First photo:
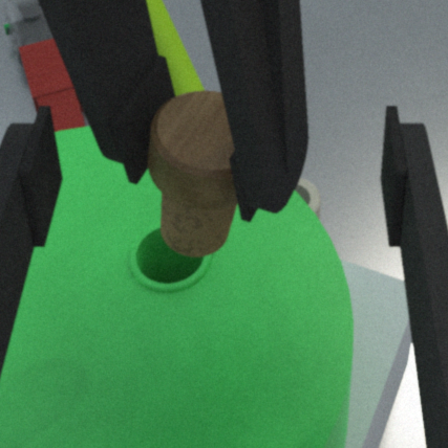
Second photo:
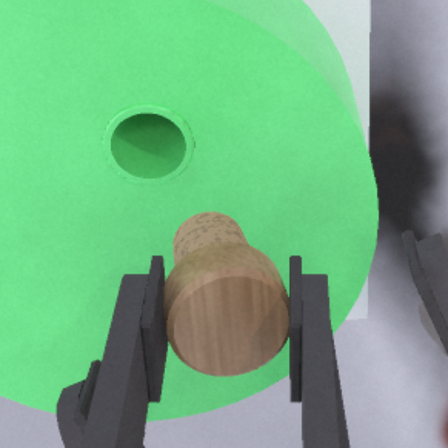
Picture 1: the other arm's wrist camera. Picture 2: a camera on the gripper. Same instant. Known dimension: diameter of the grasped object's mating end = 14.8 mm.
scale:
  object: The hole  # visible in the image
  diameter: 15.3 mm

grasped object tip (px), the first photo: [194, 228]
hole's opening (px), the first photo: [170, 253]
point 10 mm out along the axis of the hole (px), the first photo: [165, 227]
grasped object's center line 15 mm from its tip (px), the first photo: [202, 179]
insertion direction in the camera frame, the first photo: [0.02, 0.70, 0.72]
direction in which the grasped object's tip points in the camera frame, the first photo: [-0.16, 0.71, 0.68]
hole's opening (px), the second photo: [148, 146]
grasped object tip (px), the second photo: [208, 243]
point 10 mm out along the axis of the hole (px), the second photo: [145, 171]
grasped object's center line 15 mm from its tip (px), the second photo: [219, 283]
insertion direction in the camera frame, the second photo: [-0.06, -0.55, 0.84]
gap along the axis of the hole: 25.6 mm
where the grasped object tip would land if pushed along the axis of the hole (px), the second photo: [209, 173]
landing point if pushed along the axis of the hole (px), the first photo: [204, 298]
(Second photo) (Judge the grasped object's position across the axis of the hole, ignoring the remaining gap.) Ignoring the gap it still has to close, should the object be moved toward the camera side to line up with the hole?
Yes
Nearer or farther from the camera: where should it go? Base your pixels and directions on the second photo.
nearer
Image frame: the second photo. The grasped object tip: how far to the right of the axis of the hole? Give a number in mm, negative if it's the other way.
12.8
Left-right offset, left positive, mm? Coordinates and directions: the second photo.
-12.8 mm
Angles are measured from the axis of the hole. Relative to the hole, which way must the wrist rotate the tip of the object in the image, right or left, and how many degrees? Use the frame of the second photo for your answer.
Right, 7 degrees
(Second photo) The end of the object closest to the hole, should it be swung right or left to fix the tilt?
It should be swung right.
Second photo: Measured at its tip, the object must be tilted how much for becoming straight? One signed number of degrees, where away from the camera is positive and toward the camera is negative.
-7°
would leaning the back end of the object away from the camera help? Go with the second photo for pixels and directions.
yes
